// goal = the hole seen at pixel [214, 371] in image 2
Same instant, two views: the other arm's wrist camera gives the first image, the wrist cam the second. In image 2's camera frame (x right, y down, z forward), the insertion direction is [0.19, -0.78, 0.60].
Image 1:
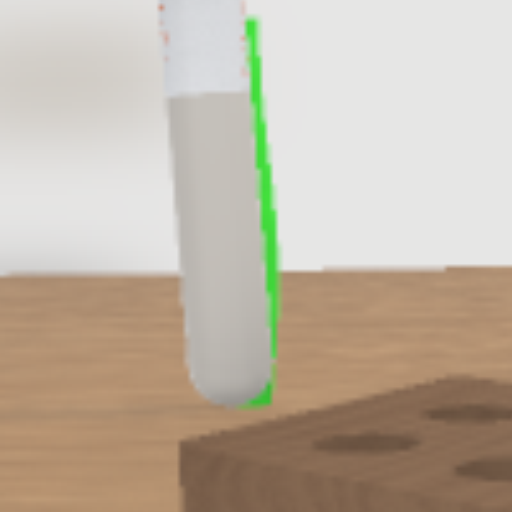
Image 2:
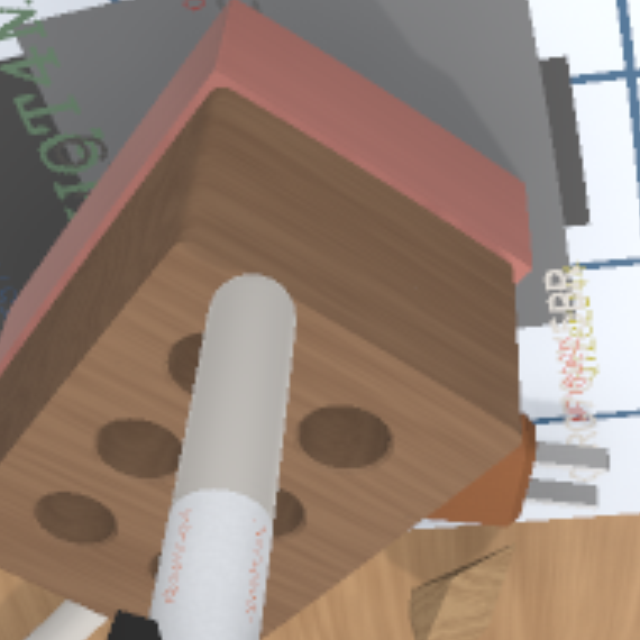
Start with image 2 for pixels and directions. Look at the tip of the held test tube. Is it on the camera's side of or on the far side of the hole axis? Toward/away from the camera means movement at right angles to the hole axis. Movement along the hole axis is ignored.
camera's side
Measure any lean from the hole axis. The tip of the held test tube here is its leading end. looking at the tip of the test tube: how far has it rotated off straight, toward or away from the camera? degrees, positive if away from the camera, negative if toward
+4°
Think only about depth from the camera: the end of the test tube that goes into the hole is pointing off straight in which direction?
Away from the camera
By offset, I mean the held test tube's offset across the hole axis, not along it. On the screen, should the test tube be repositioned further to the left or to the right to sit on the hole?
It should be repositioned further to the left.
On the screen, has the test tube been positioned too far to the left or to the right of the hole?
It has been positioned too far to the right.
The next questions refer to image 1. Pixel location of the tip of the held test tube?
(234, 404)
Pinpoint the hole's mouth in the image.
(365, 440)
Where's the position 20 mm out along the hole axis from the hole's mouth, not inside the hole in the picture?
(363, 293)
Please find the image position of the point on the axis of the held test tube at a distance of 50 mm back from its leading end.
(205, 50)
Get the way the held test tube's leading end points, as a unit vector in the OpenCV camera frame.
[0.08, 1.00, 0.03]
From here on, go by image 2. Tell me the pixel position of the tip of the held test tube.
(255, 291)
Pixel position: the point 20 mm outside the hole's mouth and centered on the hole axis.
(196, 470)
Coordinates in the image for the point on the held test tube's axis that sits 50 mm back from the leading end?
(213, 566)
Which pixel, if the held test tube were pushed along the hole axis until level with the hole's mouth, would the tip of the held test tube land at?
(258, 276)
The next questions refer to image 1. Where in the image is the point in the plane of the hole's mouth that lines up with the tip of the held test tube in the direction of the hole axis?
(234, 427)
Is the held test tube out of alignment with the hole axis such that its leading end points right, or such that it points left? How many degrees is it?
right, 3 degrees
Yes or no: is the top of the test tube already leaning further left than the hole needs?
yes
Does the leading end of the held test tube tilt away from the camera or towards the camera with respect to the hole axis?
towards
